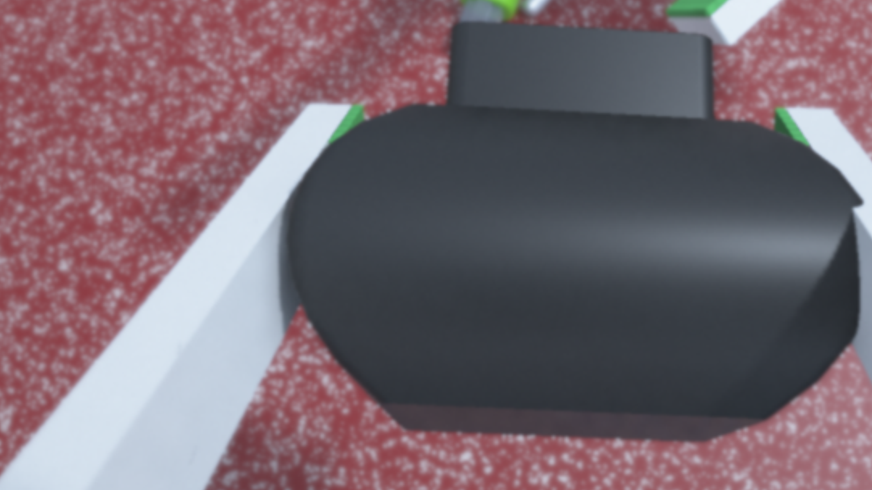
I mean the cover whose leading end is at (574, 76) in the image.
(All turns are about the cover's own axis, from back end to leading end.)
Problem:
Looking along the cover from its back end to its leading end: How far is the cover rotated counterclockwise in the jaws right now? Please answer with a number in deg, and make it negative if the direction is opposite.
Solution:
-3.9
